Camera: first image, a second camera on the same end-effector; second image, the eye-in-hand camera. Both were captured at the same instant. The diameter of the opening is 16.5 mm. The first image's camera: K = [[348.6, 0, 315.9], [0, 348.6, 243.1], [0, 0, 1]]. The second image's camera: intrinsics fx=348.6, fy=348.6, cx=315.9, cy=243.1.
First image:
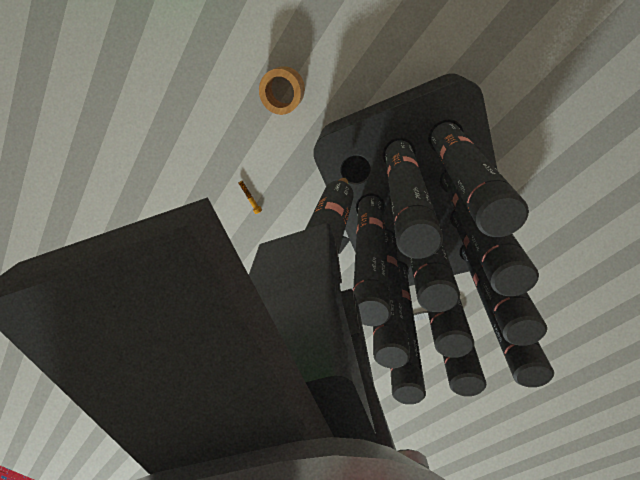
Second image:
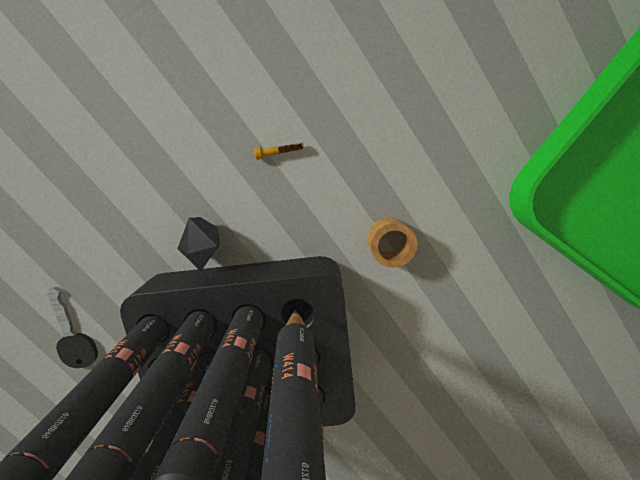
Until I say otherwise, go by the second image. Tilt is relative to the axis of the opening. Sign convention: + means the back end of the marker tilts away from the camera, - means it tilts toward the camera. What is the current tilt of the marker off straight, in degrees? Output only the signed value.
-3
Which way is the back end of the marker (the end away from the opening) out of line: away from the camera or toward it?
Toward it
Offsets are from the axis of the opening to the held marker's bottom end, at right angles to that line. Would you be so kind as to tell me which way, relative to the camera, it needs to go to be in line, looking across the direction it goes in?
Away from the camera
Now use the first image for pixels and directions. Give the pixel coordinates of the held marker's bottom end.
(345, 177)
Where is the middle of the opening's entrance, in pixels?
(355, 169)
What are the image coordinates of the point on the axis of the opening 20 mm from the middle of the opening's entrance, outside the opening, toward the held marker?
(354, 182)
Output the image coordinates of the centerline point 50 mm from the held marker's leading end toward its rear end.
(331, 213)
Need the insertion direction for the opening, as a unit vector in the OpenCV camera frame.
[0.13, -0.52, 0.84]
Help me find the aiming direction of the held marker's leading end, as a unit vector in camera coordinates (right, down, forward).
[0.19, -0.47, 0.86]
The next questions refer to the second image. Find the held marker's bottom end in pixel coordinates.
(295, 311)
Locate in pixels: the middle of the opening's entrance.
(297, 314)
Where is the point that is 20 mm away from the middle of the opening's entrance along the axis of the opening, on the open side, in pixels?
(294, 335)
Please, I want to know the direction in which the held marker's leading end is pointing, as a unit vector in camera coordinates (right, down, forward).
[-0.05, -0.24, 0.97]
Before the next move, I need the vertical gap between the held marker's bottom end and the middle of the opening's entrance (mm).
8 mm
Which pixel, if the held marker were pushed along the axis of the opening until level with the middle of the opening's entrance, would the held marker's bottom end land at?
(296, 303)
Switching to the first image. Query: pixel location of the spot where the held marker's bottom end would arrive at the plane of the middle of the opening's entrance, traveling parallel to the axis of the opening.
(345, 172)
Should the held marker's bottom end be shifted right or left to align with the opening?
Right
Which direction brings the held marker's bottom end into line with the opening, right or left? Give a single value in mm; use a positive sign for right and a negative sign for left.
6
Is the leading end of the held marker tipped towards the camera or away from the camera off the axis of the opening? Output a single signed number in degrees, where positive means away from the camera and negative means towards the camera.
2
